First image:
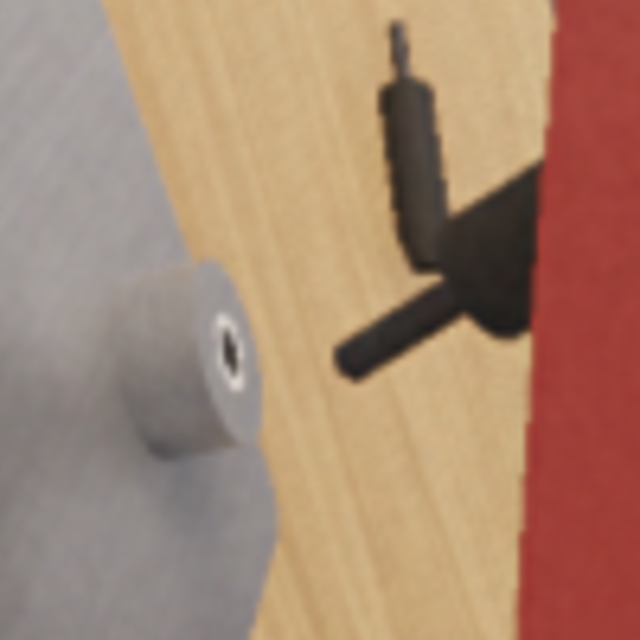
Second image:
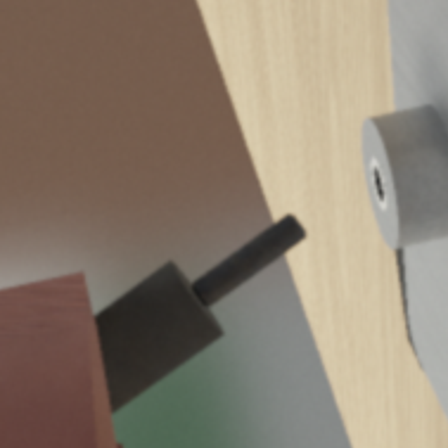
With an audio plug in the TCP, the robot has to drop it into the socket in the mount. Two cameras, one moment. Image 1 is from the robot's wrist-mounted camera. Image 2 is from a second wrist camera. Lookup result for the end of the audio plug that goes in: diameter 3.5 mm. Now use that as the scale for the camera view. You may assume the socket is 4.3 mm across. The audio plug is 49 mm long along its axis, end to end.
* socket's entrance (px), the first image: (229, 352)
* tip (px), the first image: (343, 366)
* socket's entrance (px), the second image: (379, 184)
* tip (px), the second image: (300, 223)
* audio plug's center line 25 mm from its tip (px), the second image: (119, 353)
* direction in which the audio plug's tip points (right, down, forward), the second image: [0.79, -0.58, -0.18]
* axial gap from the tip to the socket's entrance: 0.010 m
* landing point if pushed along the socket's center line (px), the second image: (392, 203)
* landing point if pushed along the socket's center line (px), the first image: (219, 391)
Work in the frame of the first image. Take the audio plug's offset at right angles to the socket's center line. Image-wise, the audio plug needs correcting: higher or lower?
Higher
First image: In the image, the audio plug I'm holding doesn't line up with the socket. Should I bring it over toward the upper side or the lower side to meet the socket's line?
upper
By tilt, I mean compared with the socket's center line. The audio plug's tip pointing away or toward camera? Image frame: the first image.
away
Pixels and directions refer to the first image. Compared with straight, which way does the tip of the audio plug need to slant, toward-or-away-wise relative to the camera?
Toward the camera
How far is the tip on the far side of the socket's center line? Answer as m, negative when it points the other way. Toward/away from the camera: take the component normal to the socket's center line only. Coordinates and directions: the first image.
-0.005
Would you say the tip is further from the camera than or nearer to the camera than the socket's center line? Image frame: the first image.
nearer
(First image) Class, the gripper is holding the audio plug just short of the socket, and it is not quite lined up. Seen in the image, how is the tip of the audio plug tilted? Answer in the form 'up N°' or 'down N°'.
down 17°
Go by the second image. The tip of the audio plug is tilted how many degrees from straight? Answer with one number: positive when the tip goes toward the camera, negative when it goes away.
+6°
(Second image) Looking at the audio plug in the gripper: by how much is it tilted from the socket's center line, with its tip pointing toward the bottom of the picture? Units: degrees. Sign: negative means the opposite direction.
-24
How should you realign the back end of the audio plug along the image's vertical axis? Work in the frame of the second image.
Tilt it up
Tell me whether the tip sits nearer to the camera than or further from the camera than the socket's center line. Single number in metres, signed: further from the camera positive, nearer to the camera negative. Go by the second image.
-0.005
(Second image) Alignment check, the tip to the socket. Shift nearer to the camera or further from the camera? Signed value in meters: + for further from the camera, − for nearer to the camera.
0.005
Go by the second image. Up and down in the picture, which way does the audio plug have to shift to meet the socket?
Up
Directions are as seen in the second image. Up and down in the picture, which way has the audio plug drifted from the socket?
Down
